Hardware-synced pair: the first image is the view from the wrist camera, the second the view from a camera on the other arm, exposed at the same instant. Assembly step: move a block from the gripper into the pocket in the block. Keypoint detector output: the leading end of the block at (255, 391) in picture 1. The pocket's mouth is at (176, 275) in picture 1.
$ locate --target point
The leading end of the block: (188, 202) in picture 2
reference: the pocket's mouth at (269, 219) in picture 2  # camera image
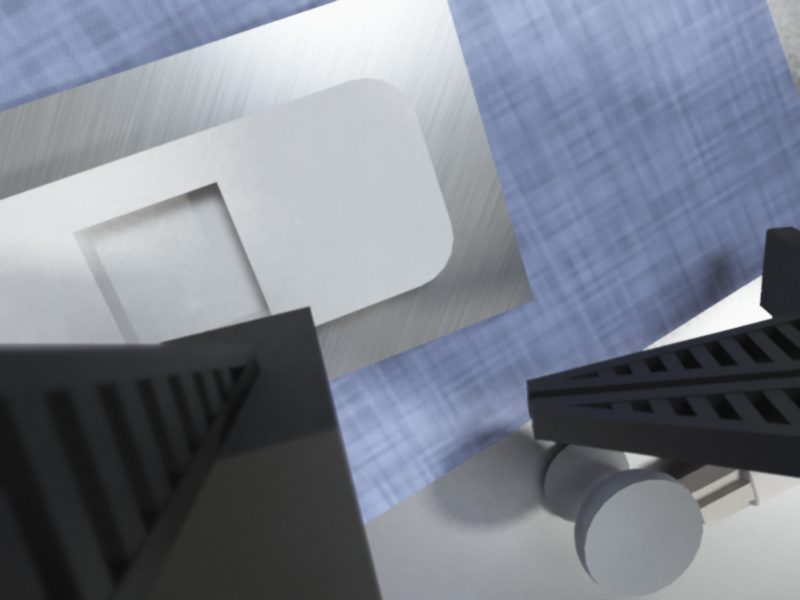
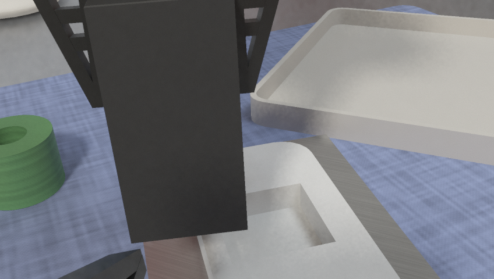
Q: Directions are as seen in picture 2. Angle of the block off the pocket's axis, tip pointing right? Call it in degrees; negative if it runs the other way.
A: 0.0

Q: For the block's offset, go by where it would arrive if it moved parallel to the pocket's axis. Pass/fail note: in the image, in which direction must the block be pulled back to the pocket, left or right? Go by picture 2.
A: Right

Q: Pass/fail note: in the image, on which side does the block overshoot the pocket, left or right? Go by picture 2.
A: Left

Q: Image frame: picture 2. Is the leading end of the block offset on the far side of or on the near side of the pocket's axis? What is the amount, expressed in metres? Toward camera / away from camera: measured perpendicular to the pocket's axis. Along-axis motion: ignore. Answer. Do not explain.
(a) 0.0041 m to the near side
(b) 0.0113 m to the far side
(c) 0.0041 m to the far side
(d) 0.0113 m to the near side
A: d

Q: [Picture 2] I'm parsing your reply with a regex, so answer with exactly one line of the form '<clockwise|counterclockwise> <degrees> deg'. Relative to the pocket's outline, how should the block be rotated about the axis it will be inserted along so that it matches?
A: counterclockwise 7.4 deg

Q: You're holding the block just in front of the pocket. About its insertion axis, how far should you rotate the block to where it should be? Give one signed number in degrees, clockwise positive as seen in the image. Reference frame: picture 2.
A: -7.4°

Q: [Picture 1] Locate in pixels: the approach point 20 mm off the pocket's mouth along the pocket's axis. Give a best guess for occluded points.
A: (157, 296)

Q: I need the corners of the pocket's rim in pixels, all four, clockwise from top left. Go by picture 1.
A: (72, 232), (216, 181), (271, 314), (136, 366)

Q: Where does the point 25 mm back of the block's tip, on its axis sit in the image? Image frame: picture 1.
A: (250, 455)

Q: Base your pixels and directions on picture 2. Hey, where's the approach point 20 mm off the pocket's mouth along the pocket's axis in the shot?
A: (267, 157)

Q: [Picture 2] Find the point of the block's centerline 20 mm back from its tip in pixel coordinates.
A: (178, 129)

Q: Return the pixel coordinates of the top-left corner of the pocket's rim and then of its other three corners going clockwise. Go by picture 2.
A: (210, 200), (300, 183), (336, 241), (232, 264)

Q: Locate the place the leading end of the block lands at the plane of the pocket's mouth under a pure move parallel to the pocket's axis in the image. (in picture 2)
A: (194, 254)

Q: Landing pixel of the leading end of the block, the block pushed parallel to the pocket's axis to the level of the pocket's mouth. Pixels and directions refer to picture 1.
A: (257, 363)
